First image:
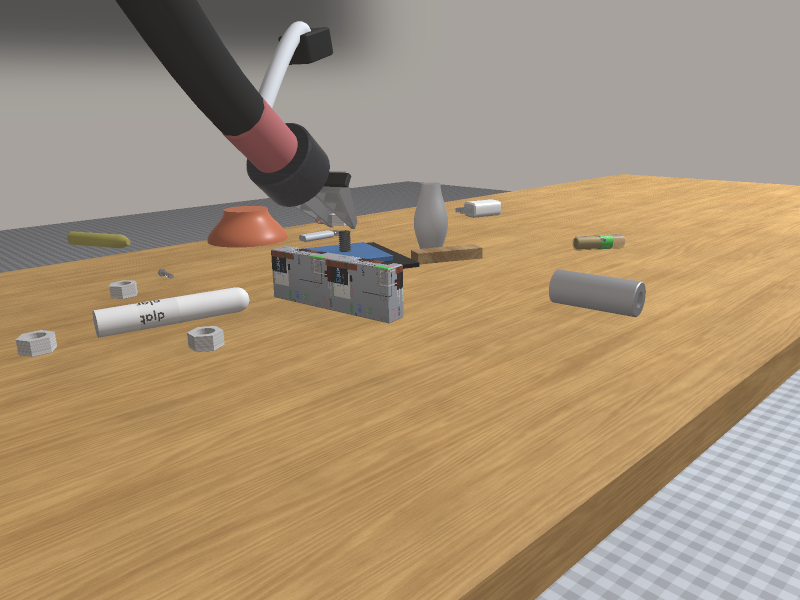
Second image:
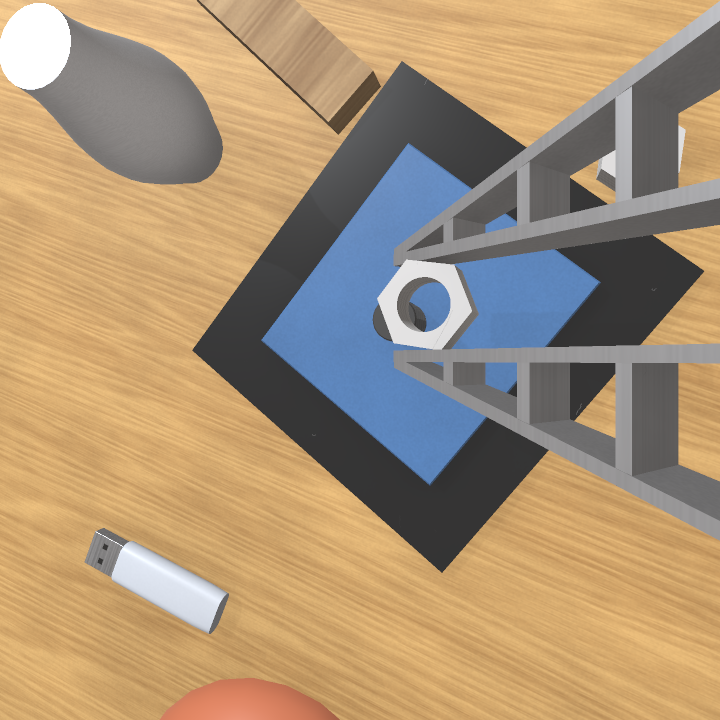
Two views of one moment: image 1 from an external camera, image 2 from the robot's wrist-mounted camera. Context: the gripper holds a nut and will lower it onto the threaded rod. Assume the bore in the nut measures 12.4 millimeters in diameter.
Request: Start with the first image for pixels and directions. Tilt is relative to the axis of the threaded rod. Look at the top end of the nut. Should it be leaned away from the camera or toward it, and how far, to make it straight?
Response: Toward the camera, 5 degrees
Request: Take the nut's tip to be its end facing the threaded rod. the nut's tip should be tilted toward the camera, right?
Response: no
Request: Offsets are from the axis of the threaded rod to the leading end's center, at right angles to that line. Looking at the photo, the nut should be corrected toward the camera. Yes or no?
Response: No
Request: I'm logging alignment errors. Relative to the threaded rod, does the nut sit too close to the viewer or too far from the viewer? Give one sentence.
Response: It sits too close to the viewer.
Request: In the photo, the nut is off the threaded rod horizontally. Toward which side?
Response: The left side
